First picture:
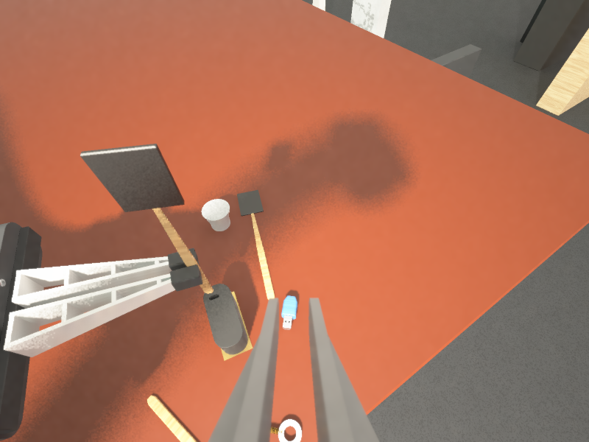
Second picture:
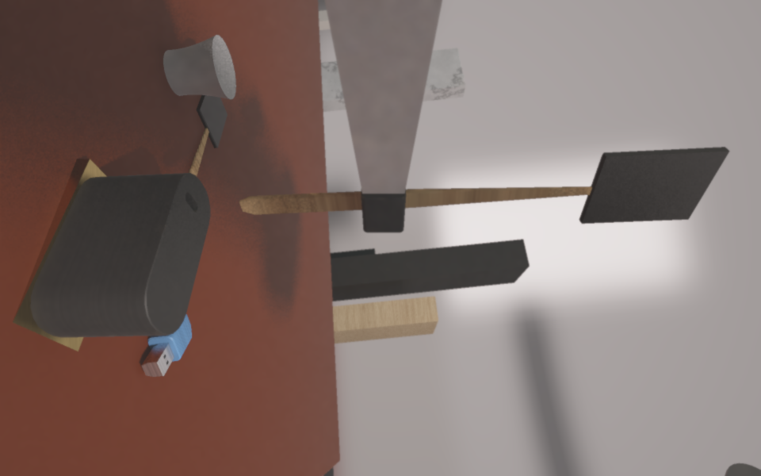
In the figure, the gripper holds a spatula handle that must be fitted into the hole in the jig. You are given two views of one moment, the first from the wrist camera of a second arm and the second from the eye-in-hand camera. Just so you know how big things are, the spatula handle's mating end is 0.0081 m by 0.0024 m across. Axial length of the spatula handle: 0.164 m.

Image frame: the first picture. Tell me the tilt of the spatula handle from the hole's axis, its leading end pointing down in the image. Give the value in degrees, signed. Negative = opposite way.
1
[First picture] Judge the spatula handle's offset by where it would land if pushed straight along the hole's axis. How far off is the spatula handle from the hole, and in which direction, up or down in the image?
2.5 mm down
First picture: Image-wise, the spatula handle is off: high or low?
Low
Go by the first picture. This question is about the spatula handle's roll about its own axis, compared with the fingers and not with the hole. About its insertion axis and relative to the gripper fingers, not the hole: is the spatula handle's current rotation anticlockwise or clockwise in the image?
clockwise
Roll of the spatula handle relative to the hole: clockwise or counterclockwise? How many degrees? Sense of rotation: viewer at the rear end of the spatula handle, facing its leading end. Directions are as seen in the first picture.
Clockwise, 13°
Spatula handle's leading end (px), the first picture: [209, 292]
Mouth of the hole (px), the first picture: [214, 297]
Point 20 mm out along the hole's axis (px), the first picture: [209, 289]
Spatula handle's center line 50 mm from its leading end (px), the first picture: [194, 267]
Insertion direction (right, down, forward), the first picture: [0.00, 0.54, 0.84]
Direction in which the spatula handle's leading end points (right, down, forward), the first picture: [-0.01, 0.55, 0.83]
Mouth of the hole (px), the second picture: [191, 202]
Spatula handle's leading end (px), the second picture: [241, 205]
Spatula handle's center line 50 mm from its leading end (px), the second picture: [379, 199]
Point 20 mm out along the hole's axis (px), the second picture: [244, 200]
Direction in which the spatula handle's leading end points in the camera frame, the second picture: [-1.00, 0.04, 0.04]
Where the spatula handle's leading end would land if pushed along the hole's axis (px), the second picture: [189, 207]
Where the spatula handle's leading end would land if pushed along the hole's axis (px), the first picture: [214, 299]
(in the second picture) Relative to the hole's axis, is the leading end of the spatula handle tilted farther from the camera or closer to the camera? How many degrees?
Closer, 1°
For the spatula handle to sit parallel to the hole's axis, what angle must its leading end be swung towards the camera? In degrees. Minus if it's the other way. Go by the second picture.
-1
